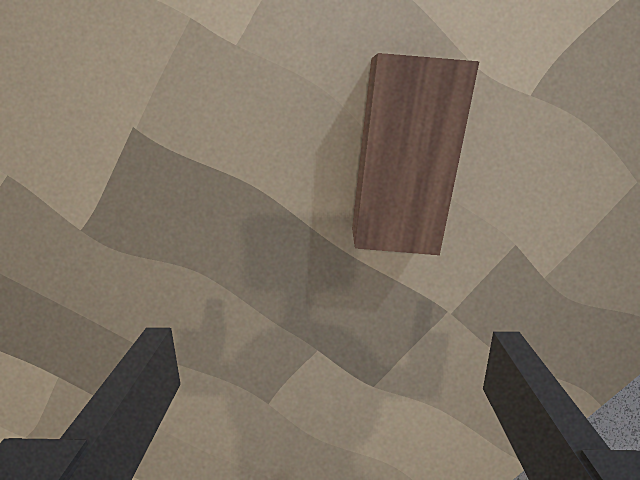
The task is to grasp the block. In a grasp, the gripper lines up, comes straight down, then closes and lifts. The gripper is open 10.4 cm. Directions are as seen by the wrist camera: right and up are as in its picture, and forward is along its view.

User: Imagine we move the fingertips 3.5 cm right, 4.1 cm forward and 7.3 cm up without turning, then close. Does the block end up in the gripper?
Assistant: Yes

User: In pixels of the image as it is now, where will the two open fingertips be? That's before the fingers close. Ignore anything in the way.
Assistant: (288, 163) and (525, 163)
